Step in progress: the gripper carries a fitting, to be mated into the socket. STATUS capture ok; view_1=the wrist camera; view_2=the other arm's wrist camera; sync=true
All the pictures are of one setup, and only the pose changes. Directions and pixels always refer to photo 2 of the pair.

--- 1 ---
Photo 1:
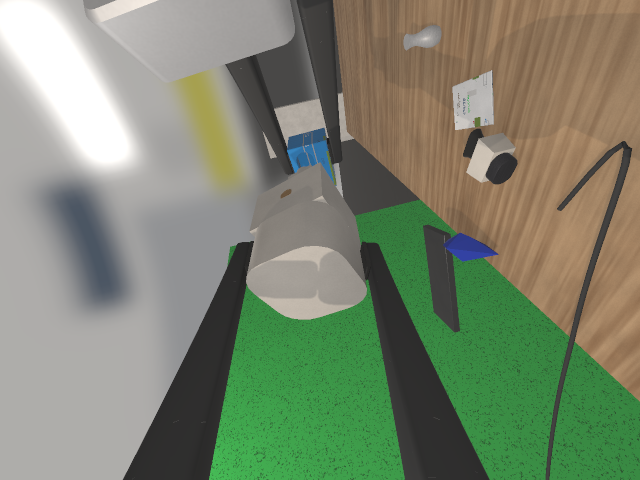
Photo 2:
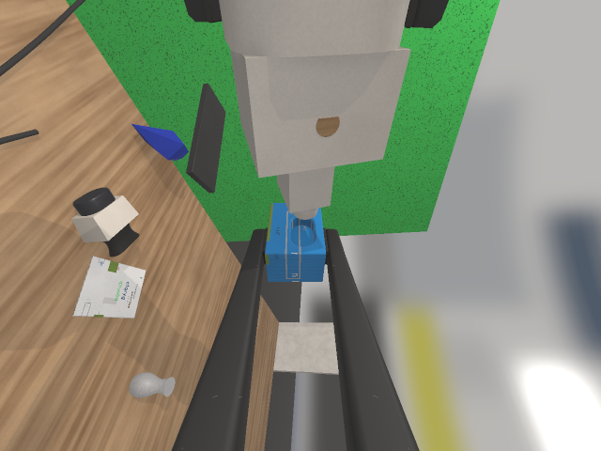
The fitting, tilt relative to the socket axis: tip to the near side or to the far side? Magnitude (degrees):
0°
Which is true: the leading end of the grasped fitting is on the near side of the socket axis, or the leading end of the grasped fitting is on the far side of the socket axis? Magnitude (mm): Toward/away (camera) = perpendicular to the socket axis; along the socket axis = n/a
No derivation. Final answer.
Far side, 2 mm
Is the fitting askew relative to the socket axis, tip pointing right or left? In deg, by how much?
0°
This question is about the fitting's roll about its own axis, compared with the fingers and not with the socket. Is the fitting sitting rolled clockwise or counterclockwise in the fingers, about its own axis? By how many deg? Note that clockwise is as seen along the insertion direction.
Counterclockwise, 32°
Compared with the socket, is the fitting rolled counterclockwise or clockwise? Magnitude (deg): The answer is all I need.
Counterclockwise, 16°
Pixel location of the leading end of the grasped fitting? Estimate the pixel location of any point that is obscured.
x=301, y=205
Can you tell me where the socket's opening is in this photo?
x=302, y=229
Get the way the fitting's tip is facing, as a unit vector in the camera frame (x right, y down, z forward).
[0.00, 0.74, 0.67]

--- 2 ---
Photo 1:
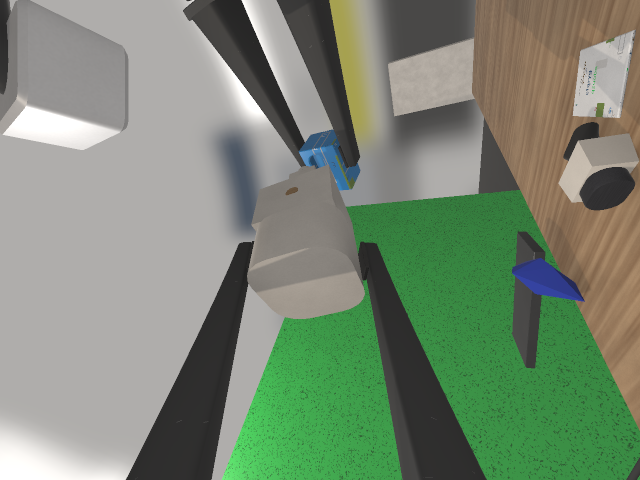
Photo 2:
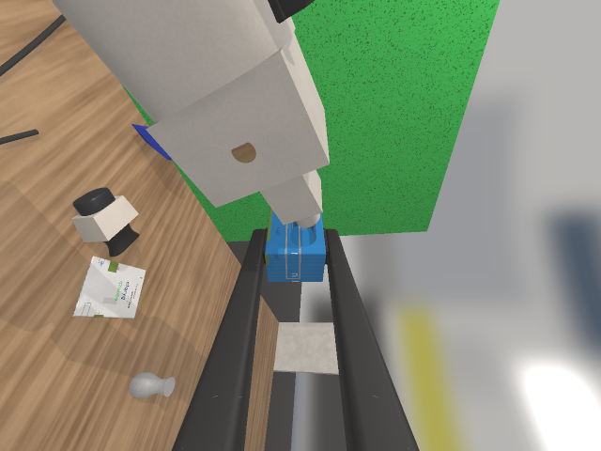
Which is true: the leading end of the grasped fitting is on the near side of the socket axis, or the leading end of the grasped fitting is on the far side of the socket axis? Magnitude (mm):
Near side, 1 mm
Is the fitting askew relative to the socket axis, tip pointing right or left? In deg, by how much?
Right, 26°
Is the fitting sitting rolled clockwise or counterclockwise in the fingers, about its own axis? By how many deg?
Counterclockwise, 23°
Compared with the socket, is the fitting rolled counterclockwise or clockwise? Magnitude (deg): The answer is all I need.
Clockwise, 3°
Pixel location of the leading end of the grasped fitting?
x=309, y=212
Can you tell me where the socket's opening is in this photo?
x=302, y=229
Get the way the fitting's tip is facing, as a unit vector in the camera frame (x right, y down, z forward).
[0.43, 0.67, 0.60]

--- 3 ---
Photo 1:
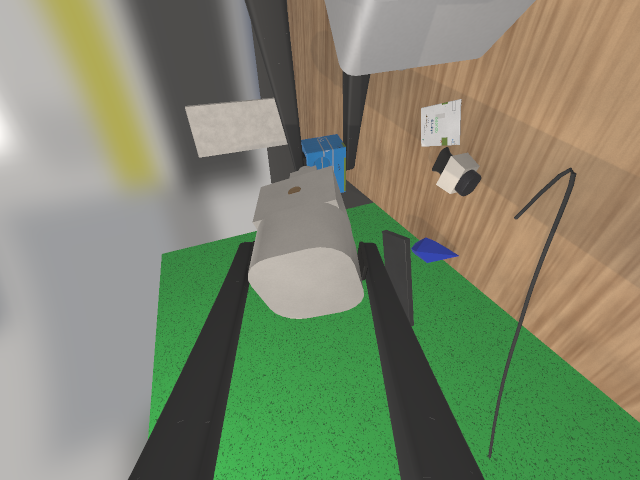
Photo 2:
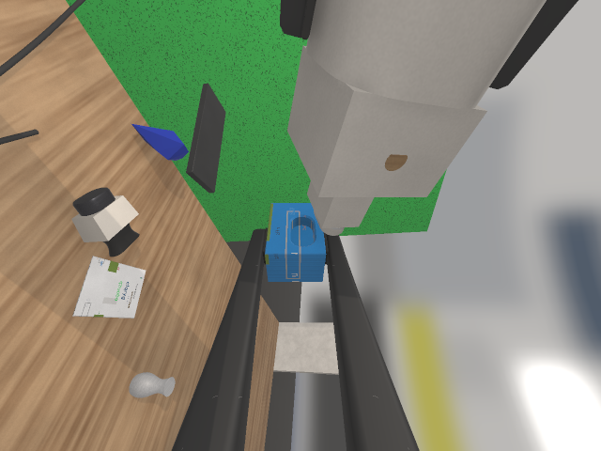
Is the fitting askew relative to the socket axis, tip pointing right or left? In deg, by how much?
Left, 11°
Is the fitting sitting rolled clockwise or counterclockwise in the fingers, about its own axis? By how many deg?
Counterclockwise, 19°
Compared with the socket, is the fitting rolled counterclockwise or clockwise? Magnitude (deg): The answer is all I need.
Counterclockwise, 14°
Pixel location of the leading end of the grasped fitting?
x=327, y=220
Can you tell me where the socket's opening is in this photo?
x=302, y=229
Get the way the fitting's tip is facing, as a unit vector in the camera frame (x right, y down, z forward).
[-0.20, 0.72, 0.67]

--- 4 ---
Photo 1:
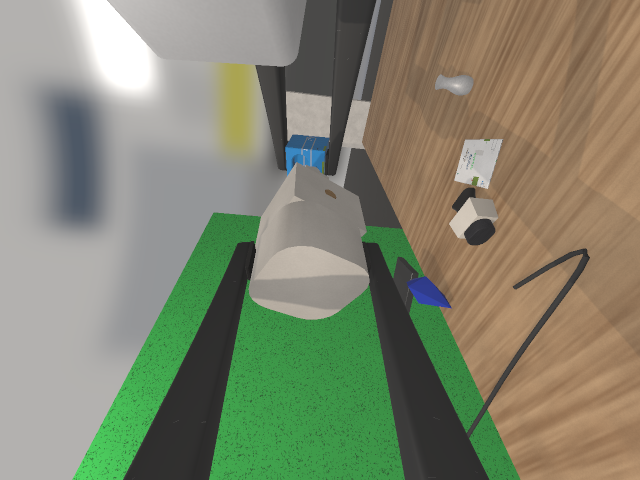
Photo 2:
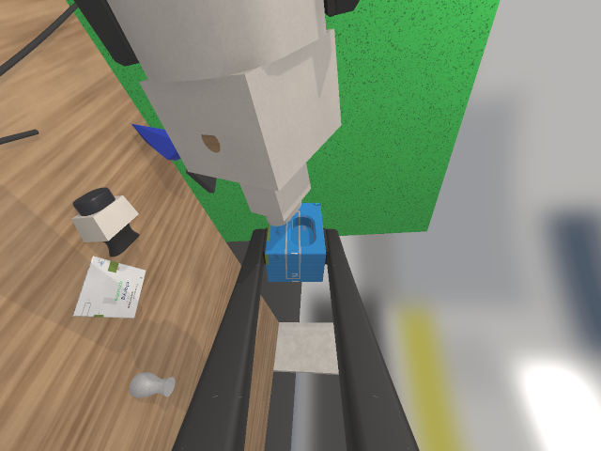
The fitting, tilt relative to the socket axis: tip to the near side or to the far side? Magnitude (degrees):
0°
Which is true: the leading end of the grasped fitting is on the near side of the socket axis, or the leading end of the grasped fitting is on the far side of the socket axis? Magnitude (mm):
0 mm
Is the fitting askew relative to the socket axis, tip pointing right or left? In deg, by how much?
Right, 11°
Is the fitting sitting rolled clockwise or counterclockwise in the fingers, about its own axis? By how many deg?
Clockwise, 31°
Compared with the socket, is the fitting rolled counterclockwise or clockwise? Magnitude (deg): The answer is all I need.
Clockwise, 31°
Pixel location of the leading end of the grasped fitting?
x=285, y=211
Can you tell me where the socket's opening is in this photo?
x=302, y=229
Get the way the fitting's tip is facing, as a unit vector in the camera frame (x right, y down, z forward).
[0.19, 0.73, 0.66]

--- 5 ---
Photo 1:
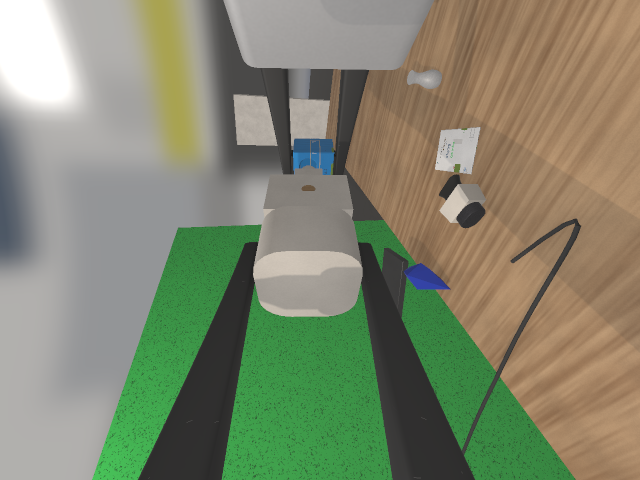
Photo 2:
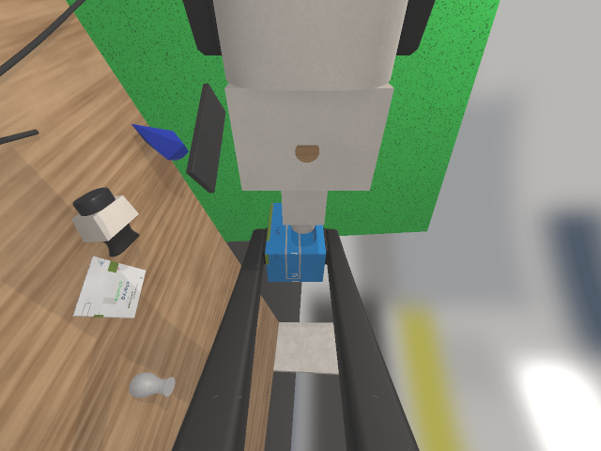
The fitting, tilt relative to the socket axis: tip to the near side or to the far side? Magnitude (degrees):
0°
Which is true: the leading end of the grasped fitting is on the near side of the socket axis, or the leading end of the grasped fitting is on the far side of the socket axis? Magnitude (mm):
0 mm
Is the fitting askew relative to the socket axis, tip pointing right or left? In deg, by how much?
0°
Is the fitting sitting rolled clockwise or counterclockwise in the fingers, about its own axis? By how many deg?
0°
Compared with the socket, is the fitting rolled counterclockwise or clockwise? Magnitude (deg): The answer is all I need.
0°
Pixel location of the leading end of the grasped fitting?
x=302, y=219
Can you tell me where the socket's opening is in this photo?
x=302, y=229
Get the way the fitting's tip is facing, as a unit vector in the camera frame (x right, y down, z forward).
[0.00, 0.74, 0.67]
